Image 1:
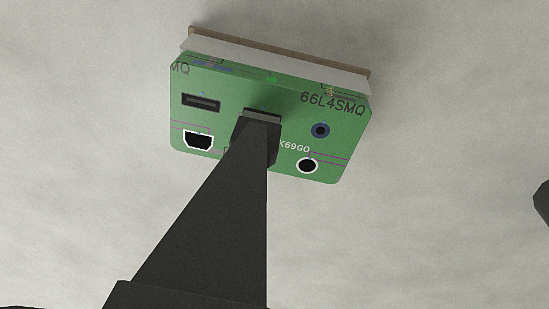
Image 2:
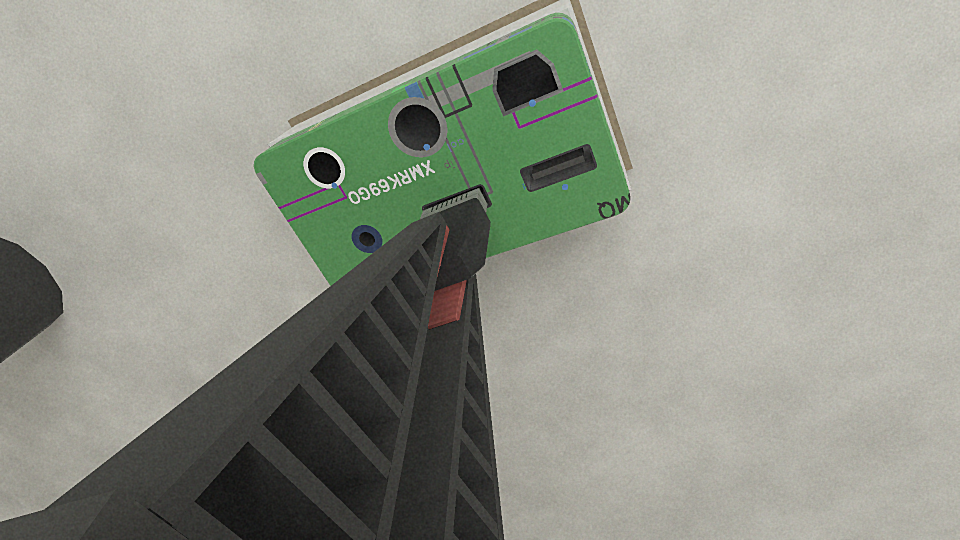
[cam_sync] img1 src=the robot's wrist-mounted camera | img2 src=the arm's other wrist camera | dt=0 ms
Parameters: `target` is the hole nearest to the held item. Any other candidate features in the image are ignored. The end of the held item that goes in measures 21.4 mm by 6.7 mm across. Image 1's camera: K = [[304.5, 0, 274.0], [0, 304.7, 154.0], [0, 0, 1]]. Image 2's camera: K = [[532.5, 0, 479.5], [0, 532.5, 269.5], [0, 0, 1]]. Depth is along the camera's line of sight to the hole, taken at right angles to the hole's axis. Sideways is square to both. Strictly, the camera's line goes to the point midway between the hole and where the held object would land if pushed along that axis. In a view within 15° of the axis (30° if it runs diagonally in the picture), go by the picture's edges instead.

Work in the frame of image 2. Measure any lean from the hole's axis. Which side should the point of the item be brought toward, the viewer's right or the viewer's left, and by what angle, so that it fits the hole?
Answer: The viewer's right, 3°
